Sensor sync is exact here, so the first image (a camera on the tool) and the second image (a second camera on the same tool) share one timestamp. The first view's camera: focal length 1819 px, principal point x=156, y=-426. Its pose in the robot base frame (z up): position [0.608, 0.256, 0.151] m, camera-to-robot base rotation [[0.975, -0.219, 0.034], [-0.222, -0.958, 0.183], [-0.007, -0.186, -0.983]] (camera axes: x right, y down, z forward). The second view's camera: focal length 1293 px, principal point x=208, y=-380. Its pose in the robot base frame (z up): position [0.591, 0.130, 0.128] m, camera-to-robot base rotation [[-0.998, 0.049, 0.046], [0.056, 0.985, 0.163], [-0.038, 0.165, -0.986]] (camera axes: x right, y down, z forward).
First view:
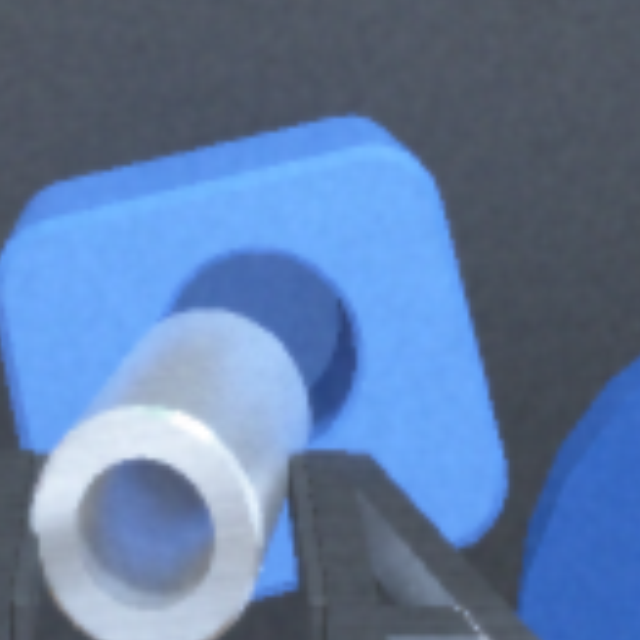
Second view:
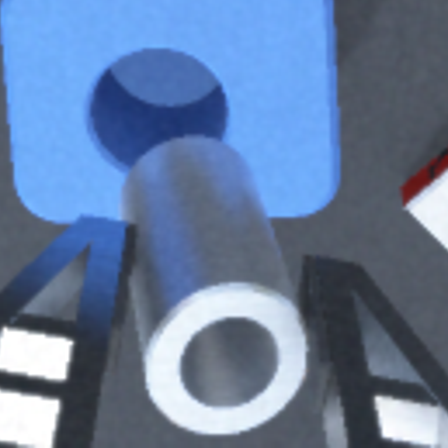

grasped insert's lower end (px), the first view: x=211, y=412
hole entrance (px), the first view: x=258, y=357
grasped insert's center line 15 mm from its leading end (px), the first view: x=175, y=477
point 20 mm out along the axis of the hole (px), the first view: x=271, y=418
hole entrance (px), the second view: x=159, y=114
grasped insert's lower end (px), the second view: x=188, y=200
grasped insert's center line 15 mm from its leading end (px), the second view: x=210, y=288
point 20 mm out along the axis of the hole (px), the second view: x=145, y=213
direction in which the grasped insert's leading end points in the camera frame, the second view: [-0.16, -0.15, 0.98]
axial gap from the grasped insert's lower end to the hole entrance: 16.9 mm
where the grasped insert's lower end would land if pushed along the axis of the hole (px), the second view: x=195, y=118
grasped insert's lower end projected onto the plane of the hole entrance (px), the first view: x=207, y=361
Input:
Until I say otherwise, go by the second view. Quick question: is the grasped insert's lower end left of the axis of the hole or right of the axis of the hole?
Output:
right
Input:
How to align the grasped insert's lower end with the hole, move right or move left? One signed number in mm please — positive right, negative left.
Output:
-4.6
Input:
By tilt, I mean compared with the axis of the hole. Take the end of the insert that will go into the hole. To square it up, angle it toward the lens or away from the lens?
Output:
Toward the lens
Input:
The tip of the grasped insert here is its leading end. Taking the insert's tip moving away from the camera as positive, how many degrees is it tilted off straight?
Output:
2°
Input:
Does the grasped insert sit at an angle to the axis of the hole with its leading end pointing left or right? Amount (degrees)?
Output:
11° left
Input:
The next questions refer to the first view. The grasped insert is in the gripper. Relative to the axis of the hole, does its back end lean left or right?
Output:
left
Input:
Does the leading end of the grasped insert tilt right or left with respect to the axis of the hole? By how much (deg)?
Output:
11° right
